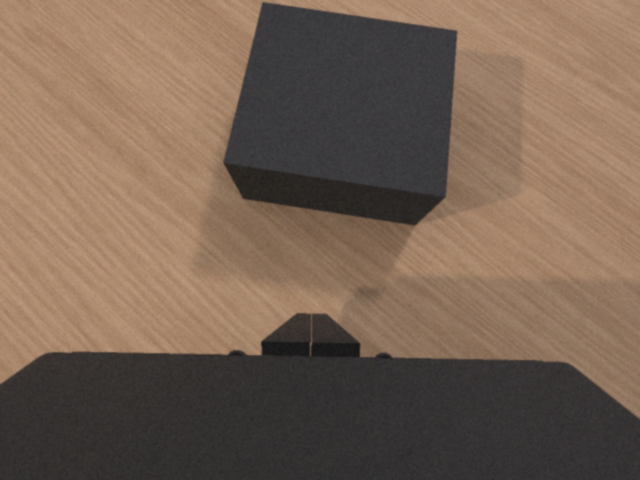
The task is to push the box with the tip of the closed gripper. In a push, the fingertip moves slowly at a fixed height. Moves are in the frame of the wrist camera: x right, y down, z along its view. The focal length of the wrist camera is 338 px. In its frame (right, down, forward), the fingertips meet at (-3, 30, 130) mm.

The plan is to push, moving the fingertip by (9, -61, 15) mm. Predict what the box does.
It slides along with almost no turn.

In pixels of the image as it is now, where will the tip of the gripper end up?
(334, 167)

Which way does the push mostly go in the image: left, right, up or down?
up

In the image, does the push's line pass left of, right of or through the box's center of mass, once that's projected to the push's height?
Through it
